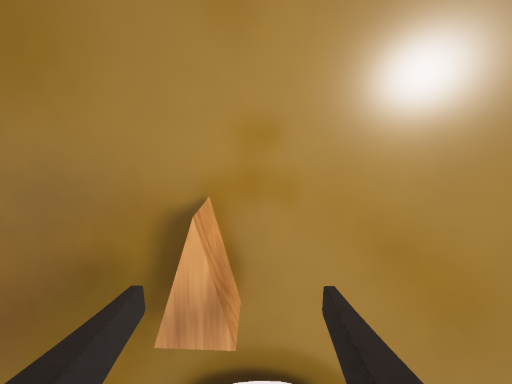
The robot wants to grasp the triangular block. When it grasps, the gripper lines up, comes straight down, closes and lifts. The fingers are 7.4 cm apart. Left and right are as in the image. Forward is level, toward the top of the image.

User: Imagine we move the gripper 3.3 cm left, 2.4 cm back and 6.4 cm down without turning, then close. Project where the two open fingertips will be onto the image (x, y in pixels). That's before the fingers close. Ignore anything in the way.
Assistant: (140, 270) and (248, 271)

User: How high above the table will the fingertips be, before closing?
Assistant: 0.7 cm

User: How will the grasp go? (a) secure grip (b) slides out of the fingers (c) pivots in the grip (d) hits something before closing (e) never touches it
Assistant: a

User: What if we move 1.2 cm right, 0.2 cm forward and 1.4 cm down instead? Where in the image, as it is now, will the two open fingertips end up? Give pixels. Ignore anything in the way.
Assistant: (182, 274) and (341, 275)

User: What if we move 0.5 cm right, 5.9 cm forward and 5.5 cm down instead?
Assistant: (185, 148) and (313, 148)

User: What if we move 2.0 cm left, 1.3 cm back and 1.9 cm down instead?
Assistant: (124, 297) and (272, 298)

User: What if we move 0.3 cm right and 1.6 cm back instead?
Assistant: (154, 331) and (327, 331)

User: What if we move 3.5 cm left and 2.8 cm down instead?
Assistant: (101, 264) and (242, 264)

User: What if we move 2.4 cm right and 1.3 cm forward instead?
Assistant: (200, 270) and (384, 270)
